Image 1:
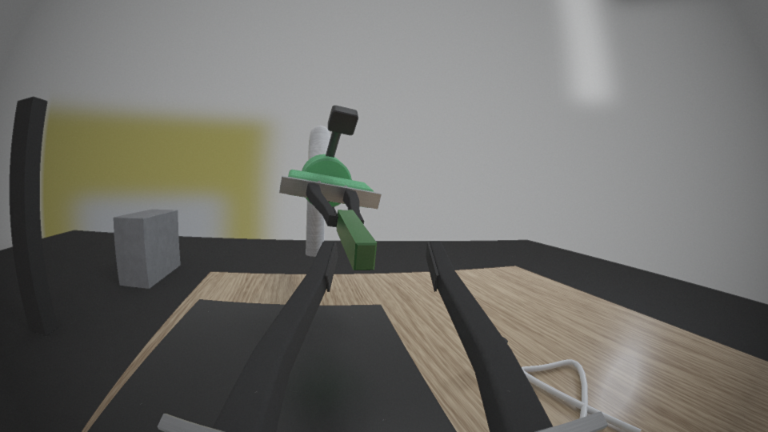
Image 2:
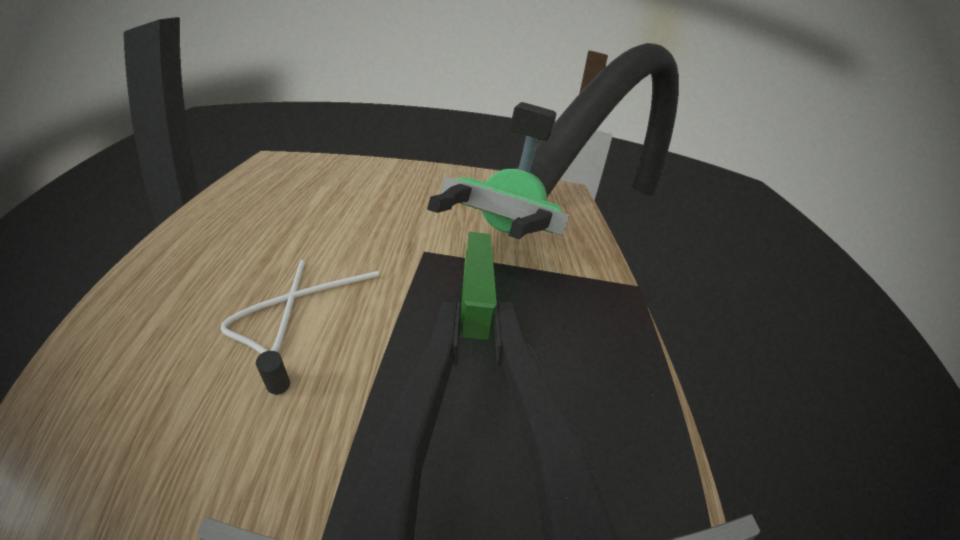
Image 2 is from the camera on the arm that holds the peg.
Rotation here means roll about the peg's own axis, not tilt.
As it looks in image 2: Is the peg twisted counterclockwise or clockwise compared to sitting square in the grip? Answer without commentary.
clockwise
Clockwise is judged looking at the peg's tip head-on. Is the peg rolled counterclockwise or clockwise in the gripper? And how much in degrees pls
counterclockwise, 7 degrees
